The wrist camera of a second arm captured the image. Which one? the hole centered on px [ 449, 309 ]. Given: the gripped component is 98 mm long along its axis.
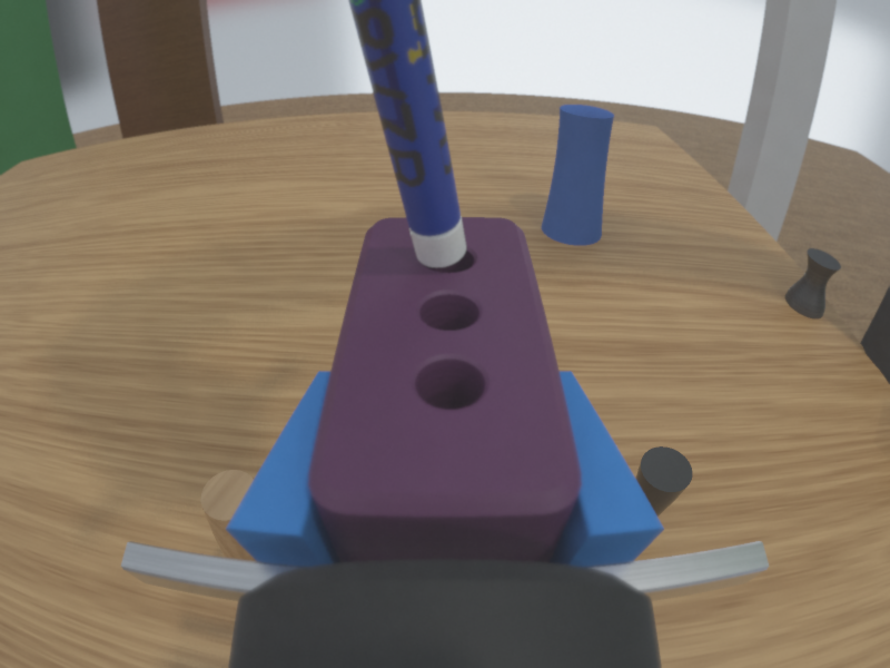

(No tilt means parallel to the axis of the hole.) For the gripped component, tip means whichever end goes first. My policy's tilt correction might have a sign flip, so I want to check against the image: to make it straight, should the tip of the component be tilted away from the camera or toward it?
The tip should be tilted toward the camera.
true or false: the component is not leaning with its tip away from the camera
false
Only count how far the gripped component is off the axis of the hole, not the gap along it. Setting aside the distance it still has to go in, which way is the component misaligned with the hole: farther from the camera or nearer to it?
Farther
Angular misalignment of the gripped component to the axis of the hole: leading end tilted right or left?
right
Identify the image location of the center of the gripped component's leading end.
(441, 252)
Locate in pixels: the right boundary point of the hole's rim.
(479, 309)
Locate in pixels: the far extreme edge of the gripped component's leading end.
(441, 239)
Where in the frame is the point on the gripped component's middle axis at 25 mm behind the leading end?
(420, 156)
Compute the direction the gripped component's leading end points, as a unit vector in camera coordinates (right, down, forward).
[0.15, 0.60, 0.78]
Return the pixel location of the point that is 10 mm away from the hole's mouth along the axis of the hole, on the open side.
(449, 265)
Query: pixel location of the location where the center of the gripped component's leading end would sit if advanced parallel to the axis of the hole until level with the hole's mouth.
(441, 261)
